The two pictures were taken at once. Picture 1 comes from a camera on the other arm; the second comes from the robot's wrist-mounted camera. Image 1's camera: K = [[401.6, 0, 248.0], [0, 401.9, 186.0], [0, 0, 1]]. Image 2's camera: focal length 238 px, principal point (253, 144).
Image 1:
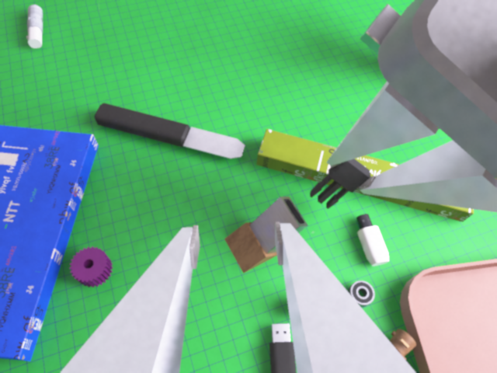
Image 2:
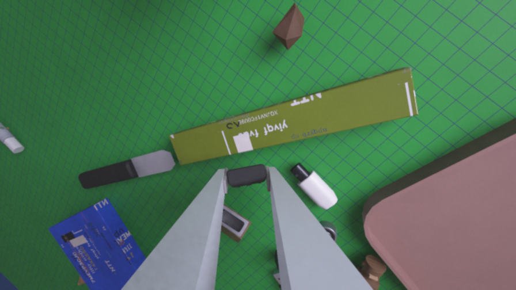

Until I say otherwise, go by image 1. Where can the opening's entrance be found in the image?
(294, 211)
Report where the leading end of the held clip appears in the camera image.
(319, 200)
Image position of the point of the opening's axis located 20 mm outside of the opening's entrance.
(313, 194)
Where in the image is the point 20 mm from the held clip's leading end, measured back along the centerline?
(336, 184)
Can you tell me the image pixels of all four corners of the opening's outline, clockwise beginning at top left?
(283, 198), (289, 198), (305, 223), (299, 223)
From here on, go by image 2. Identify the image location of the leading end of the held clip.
(248, 181)
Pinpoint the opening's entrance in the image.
(230, 220)
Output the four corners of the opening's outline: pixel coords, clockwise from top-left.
(221, 207), (245, 223), (239, 233), (215, 217)
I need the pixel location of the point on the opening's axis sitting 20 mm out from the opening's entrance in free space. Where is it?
(229, 219)
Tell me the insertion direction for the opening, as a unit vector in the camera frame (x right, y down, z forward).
[-0.04, 0.33, 0.94]
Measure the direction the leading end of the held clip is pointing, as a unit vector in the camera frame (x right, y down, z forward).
[0.01, 0.24, 0.97]
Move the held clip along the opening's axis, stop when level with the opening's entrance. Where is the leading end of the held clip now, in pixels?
(248, 182)
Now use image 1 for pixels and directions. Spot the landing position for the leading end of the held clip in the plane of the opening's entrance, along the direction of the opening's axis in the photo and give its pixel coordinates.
(312, 205)
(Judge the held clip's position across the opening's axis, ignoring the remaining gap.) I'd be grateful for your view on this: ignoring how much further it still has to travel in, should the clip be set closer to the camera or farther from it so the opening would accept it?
closer
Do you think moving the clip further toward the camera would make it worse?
No
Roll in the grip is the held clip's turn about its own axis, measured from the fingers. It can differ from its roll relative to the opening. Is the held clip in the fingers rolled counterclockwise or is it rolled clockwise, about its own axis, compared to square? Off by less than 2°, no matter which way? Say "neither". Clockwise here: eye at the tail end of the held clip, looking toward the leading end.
counterclockwise
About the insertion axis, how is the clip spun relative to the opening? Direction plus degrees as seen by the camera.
CCW 43°
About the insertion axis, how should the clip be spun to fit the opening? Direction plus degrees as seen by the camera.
CW 43°
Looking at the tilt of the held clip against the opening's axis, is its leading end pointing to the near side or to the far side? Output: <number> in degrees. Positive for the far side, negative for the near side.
6
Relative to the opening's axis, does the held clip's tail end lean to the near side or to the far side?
near side
